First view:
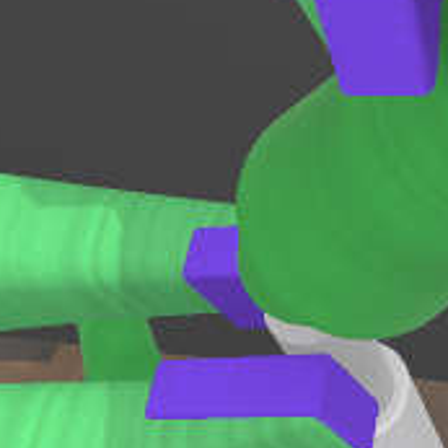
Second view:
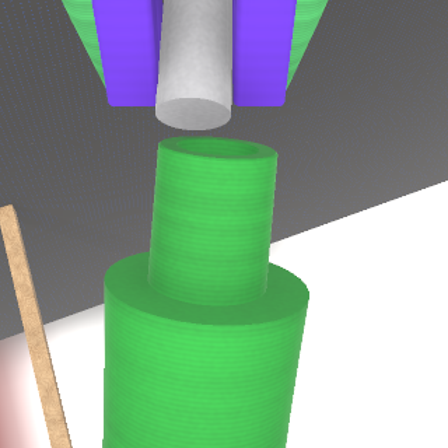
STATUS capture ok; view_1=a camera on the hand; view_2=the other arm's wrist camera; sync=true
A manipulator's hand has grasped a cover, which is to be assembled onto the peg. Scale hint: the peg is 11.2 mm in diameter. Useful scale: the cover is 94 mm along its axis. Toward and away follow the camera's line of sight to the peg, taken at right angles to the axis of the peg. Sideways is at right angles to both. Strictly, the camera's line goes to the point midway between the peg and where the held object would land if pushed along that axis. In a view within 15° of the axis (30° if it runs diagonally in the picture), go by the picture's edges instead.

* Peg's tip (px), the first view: [307, 302]
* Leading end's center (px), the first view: [303, 258]
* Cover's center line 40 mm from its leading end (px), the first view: [434, 156]
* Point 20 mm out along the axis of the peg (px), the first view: [270, 237]
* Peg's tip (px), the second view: [193, 114]
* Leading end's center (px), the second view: [218, 146]
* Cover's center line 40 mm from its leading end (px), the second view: [195, 419]
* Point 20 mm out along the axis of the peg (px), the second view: [186, 251]
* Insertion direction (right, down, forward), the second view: [0.03, -0.86, 0.51]
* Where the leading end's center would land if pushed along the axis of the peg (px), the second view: [219, 115]
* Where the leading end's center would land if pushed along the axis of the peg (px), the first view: [312, 274]
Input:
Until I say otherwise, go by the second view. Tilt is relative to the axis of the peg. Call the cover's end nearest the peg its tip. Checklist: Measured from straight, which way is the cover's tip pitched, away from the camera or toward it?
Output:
The tip is pitched 33° toward the camera.
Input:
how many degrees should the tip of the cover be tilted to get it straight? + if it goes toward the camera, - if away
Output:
-33°
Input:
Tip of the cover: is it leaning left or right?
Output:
Right.
